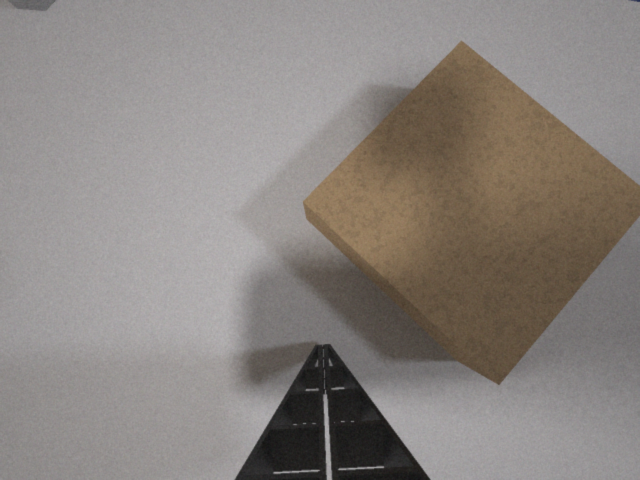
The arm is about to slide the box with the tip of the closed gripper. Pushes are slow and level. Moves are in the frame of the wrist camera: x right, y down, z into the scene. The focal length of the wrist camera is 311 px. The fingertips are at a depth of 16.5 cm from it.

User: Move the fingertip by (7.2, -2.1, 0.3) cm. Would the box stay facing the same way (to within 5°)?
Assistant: No
